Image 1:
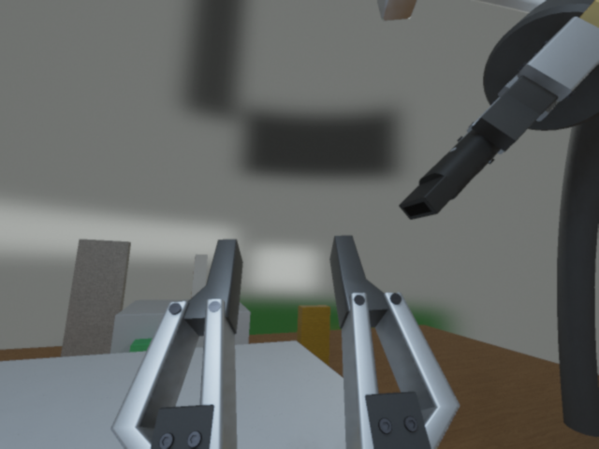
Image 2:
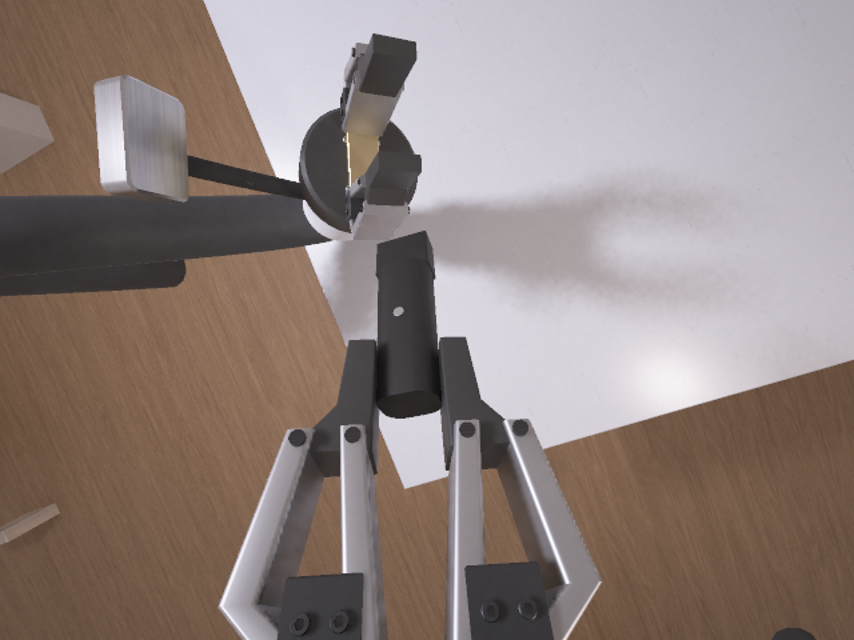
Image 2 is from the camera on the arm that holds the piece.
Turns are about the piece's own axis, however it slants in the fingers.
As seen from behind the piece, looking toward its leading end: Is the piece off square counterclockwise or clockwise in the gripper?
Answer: Counterclockwise
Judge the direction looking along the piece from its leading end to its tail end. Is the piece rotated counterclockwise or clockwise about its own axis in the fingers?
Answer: Clockwise
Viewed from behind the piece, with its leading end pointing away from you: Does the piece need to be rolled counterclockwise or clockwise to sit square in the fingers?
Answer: Clockwise
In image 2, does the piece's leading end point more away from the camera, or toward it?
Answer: Away
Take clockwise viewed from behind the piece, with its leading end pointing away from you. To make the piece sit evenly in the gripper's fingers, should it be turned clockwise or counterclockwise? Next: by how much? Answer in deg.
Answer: Clockwise, 18.6°
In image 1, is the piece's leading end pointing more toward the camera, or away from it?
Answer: Toward
